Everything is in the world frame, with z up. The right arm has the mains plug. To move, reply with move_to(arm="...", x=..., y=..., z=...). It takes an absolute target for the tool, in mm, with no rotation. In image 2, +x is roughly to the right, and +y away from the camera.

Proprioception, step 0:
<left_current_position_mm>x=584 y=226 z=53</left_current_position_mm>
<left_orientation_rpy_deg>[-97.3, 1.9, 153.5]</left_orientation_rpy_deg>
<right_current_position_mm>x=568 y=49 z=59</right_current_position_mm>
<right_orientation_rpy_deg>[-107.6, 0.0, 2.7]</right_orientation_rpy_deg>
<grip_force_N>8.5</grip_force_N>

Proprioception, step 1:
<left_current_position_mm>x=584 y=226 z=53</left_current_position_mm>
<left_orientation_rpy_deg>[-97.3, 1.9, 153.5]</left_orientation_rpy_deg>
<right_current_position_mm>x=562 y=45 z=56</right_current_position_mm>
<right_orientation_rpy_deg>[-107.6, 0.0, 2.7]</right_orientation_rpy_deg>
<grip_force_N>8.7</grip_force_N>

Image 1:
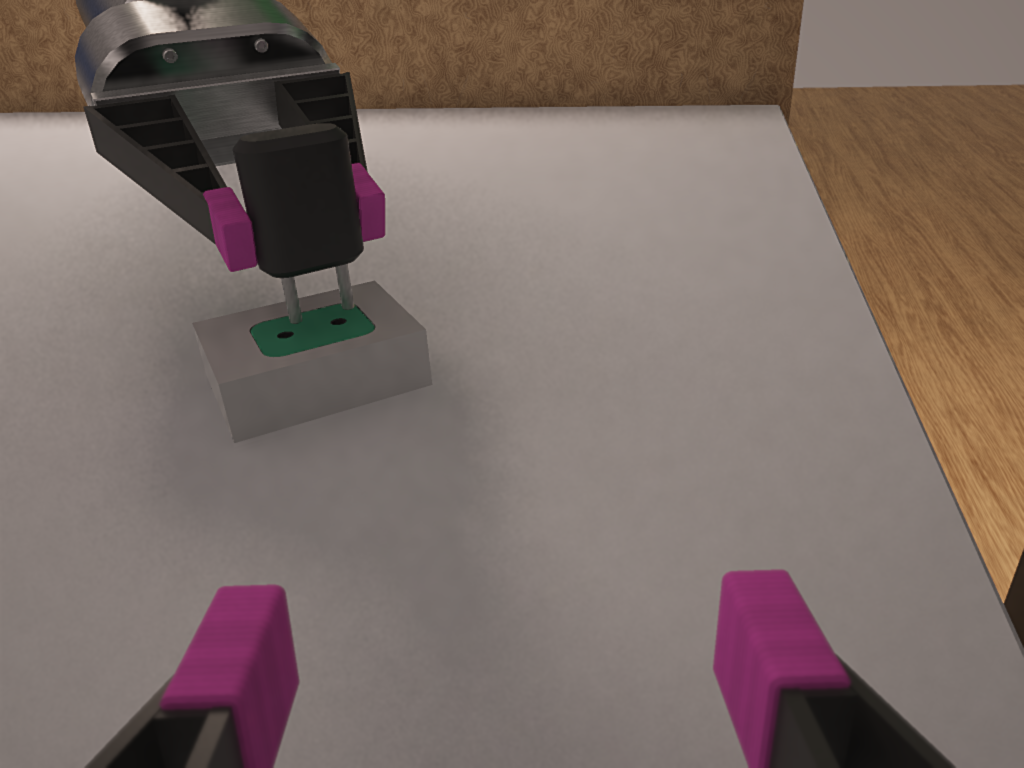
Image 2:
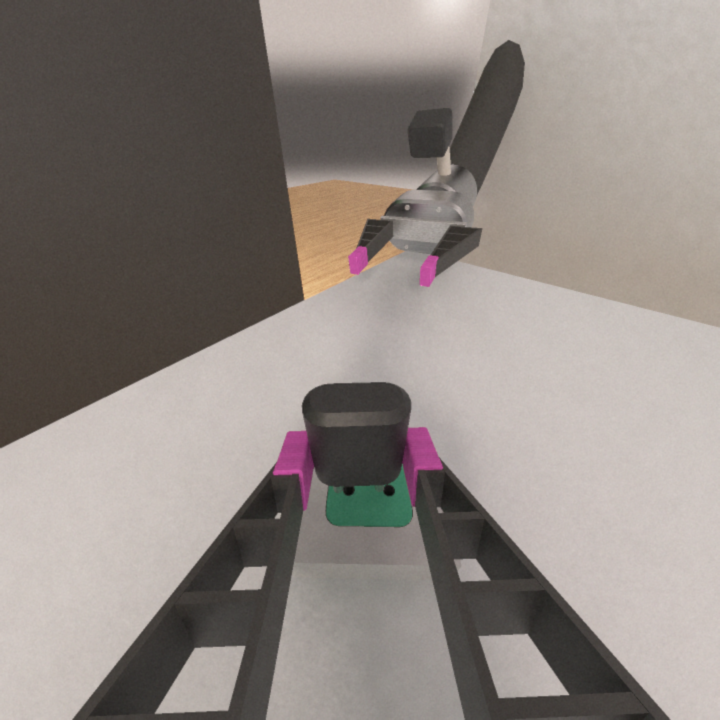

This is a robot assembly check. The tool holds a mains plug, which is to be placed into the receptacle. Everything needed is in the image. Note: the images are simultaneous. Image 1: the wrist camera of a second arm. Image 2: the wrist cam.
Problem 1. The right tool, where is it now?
x=562 y=45 z=56
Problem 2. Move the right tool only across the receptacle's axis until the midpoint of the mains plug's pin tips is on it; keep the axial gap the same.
move_to(arm="right", x=567, y=46, z=56)
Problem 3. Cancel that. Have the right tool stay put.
move_to(arm="right", x=562, y=45, z=56)
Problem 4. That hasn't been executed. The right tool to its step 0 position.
move_to(arm="right", x=568, y=49, z=59)
